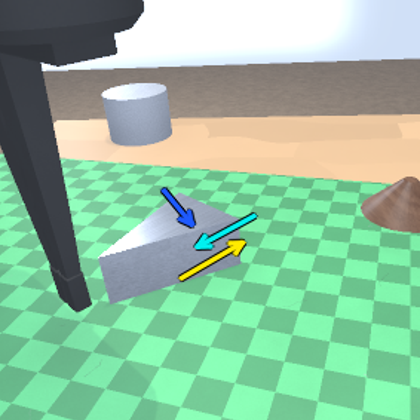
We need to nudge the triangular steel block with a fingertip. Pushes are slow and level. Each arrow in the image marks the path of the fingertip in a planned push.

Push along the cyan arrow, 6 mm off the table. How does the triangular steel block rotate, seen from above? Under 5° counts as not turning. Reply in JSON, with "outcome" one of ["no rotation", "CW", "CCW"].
{"outcome": "no rotation"}
